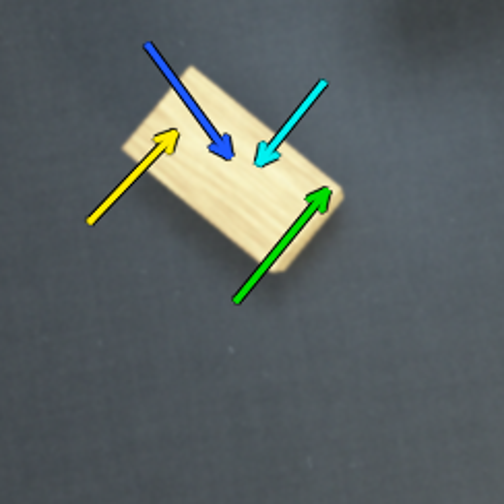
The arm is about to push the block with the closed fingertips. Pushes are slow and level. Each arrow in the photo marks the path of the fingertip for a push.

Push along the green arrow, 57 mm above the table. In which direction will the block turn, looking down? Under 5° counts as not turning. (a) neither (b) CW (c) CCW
c

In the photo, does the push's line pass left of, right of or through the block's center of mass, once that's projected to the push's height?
Right of it

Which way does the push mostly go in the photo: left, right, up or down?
up
